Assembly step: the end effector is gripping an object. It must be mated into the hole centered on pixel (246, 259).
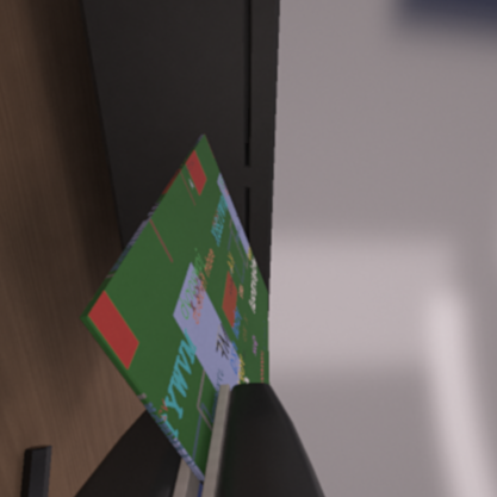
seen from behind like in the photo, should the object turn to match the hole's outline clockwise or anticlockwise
clockwise
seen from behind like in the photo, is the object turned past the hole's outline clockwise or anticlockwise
anticlockwise
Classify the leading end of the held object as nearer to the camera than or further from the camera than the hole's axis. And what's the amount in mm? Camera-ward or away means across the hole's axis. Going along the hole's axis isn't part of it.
22.3 mm nearer
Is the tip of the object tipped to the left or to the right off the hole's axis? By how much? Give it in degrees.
2.4° right
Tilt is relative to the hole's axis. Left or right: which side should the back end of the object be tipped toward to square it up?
Right
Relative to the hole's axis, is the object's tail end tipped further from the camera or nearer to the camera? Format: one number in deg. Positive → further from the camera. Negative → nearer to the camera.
-0.4
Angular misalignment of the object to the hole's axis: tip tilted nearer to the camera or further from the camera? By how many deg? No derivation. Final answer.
0.4° further
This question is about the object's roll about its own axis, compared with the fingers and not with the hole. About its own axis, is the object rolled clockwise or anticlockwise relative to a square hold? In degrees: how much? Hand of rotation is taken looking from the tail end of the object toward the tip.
12.2° anticlockwise
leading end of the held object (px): (238,222)
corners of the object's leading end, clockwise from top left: (203,139), (206,138), (266,289), (264,289)
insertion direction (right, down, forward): [-0.17, -0.52, 0.84]
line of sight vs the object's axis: 22.5°
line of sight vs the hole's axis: 27.7°
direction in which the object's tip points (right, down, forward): [-0.13, -0.51, 0.85]
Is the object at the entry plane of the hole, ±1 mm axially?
no
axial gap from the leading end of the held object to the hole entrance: 18.3 mm
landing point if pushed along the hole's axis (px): (239,202)
